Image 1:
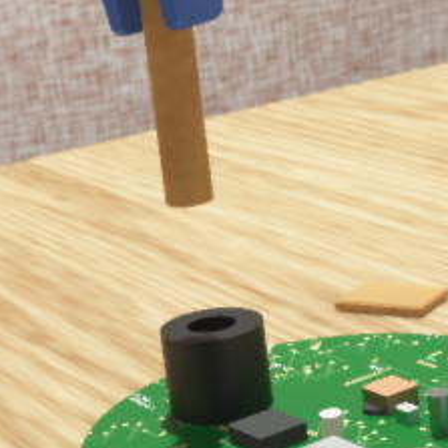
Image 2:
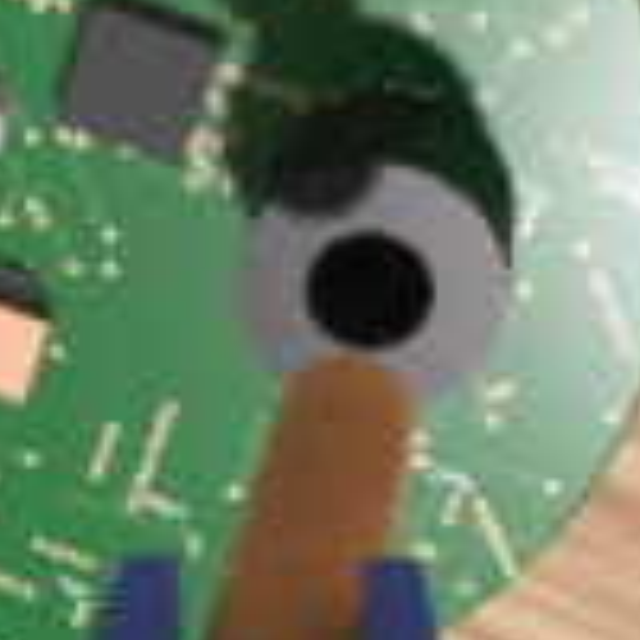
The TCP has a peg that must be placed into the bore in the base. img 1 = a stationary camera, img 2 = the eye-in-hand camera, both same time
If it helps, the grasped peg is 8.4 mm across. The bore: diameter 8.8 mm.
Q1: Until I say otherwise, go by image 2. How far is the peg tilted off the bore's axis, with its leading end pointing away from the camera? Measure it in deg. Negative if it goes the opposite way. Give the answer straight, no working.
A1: 1
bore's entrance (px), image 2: (368, 291)

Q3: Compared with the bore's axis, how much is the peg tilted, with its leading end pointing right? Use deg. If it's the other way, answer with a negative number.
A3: 1
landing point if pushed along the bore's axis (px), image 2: (375, 277)

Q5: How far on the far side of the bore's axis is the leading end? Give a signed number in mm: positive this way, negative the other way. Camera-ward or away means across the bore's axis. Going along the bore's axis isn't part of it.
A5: -1.1

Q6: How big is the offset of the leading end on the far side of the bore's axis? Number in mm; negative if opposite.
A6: -1.1
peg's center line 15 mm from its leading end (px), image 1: (179, 116)
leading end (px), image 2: (345, 419)
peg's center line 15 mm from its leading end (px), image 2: (316, 528)
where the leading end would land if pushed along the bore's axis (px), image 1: (205, 325)
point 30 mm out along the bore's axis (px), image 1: (190, 158)
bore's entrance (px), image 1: (211, 324)
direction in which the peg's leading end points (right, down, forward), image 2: [0.26, -0.45, 0.85]
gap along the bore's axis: 22.8 mm
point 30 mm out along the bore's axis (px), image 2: (326, 488)
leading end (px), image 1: (189, 200)
